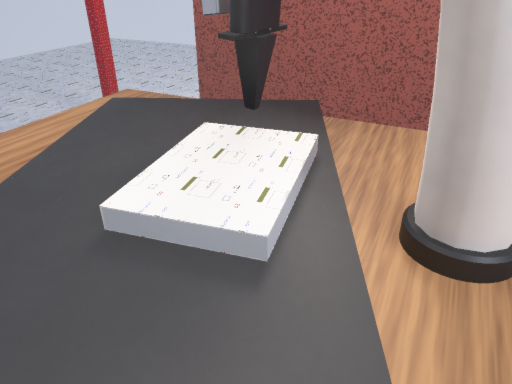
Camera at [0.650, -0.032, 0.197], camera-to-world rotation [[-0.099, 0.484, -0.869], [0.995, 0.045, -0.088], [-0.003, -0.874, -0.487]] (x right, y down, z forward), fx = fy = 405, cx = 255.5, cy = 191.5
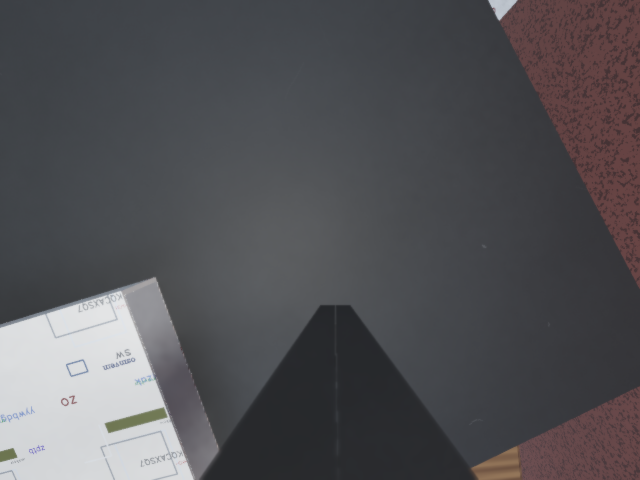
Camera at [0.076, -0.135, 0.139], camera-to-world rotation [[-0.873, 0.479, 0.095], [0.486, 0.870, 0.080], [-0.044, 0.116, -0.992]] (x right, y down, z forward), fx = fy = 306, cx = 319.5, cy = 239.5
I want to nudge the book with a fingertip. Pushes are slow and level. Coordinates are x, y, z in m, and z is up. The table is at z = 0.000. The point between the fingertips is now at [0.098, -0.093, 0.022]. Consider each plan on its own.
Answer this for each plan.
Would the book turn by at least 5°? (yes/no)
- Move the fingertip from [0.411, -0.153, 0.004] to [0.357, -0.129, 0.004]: no
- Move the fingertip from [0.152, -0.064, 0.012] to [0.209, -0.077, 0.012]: no
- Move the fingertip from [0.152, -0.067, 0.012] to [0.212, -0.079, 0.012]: no
